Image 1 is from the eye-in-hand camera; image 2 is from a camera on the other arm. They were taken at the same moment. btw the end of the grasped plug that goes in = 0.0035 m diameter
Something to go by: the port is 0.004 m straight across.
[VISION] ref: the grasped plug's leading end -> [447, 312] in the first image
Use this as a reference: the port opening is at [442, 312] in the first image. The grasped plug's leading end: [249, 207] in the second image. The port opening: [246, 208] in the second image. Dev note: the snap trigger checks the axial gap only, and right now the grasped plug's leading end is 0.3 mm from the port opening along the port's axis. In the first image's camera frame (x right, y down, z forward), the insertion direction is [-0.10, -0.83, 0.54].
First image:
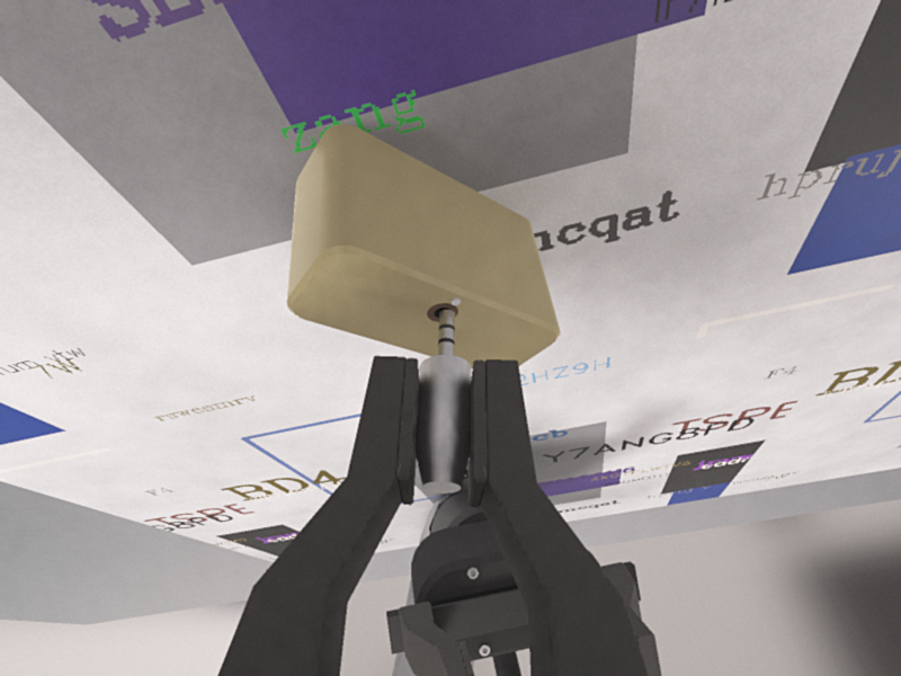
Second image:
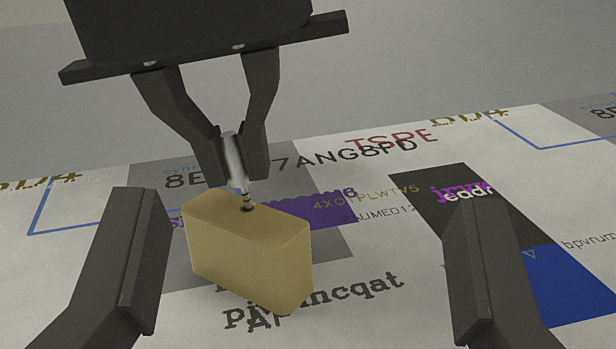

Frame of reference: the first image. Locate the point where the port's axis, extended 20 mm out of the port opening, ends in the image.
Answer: [452, 394]
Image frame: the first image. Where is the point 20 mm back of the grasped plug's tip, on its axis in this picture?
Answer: [444, 394]
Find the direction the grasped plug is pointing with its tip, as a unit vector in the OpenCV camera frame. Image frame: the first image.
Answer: [0.03, -0.84, 0.55]
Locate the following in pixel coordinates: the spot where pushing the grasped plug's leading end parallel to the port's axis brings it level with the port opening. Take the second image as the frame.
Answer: [249, 208]
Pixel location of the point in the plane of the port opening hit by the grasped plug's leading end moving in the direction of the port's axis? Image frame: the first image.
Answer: [447, 311]
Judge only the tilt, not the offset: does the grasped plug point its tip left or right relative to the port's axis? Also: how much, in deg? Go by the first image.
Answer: Right, 8°
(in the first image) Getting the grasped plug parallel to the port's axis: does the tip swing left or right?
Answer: Left
